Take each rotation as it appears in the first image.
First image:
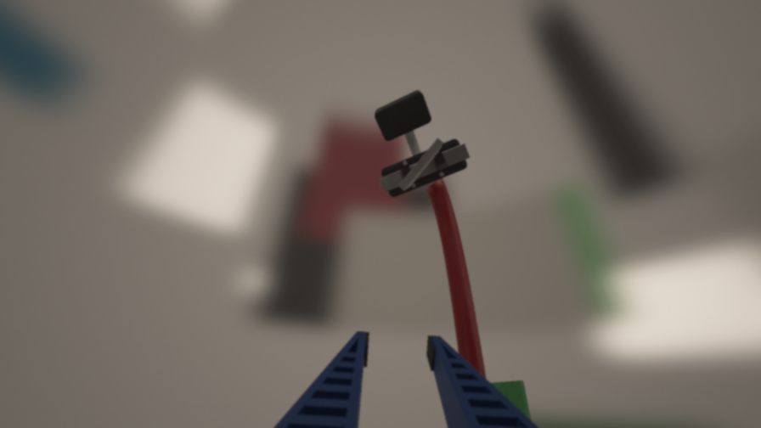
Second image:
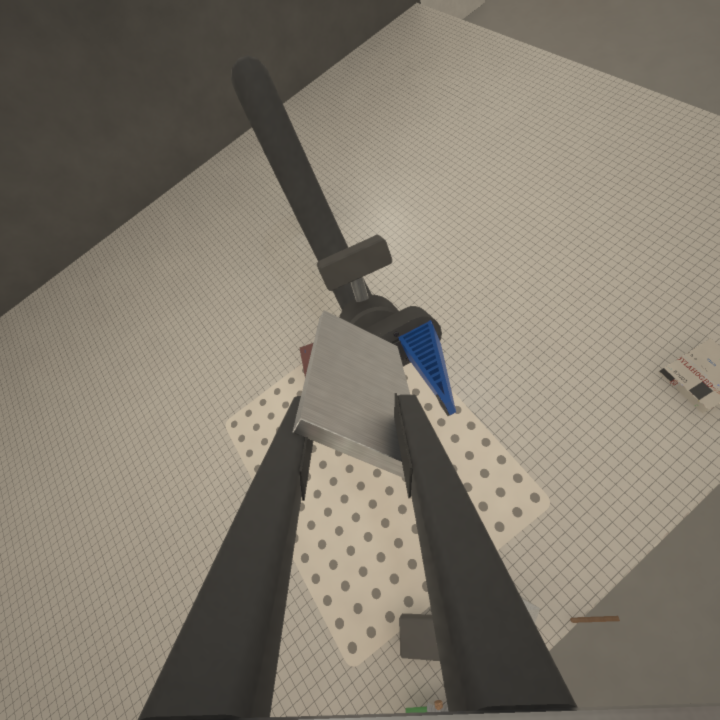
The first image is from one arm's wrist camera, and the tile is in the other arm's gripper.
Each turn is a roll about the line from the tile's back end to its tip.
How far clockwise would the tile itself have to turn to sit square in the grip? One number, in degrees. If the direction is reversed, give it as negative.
28.8
